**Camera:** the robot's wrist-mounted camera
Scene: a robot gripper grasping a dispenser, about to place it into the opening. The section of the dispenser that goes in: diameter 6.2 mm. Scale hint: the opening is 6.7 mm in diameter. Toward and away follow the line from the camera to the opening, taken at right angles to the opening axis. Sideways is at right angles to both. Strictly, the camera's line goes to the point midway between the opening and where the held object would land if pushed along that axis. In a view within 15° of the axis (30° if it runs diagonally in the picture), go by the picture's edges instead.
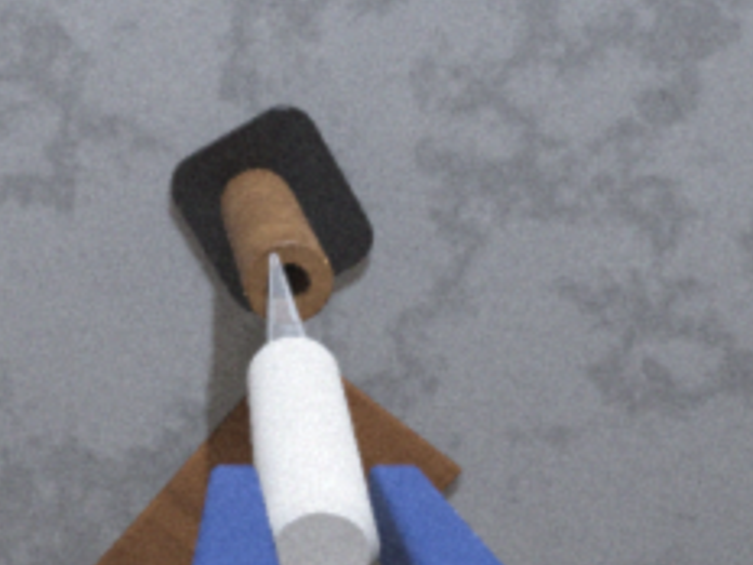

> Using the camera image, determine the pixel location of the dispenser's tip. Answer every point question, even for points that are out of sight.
(273, 256)

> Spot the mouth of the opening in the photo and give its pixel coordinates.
(289, 284)

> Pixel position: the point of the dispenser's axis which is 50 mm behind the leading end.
(295, 395)

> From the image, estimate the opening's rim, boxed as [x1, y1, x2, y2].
[267, 263, 310, 304]

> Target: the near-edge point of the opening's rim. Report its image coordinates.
(281, 264)

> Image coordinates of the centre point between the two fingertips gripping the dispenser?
(311, 496)

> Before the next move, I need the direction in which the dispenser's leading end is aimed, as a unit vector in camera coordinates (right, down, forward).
[0.06, -0.33, 0.94]

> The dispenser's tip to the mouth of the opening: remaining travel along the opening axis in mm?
1.5 mm

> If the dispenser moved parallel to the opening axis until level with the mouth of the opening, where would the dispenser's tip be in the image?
(272, 253)

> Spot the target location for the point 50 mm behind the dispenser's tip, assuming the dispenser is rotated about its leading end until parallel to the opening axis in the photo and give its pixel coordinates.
(323, 381)

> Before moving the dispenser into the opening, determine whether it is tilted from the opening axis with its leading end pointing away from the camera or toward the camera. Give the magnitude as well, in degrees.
Toward, 0.5°

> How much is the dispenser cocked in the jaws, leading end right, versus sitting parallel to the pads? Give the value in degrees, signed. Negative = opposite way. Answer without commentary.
+3.6

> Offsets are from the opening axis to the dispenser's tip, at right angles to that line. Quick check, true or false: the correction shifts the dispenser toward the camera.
False

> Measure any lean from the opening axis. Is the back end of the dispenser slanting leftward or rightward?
It slants leftward.

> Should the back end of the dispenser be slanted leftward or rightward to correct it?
It should be slanted rightward.
